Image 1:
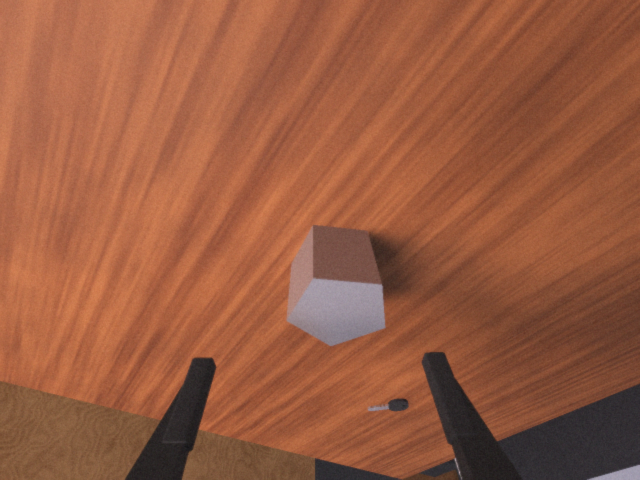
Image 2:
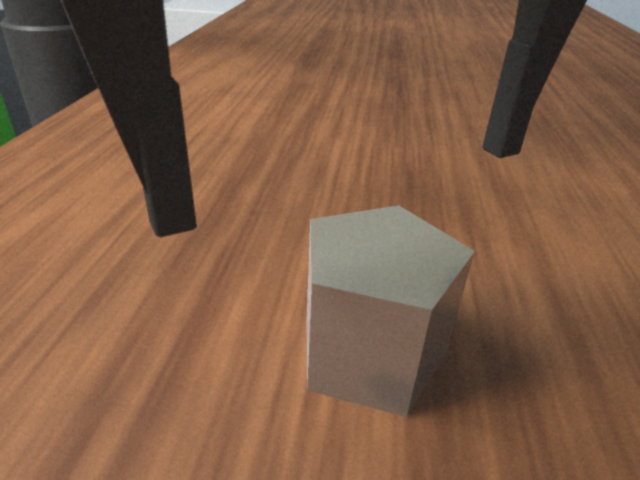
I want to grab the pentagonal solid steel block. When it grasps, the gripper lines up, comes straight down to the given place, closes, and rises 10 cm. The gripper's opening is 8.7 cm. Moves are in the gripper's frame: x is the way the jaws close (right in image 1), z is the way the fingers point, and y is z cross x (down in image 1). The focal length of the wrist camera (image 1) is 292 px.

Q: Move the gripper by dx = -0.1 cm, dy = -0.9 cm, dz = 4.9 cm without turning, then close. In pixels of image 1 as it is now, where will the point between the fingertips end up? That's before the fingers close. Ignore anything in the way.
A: [315, 267]

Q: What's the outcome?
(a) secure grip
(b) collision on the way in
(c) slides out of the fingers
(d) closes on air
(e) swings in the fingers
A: a

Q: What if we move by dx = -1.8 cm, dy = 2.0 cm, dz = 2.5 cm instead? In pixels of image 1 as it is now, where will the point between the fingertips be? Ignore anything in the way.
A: [283, 339]

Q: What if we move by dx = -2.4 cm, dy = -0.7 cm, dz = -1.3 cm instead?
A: [253, 383]

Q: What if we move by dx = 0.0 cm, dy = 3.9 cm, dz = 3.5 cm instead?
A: [318, 343]

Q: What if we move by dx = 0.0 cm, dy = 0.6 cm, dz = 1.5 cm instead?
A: [318, 338]

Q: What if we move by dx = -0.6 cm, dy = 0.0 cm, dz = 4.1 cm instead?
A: [306, 289]

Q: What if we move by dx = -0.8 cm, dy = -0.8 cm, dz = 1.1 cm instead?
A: [300, 326]

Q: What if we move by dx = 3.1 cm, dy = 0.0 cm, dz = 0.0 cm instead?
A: [394, 358]
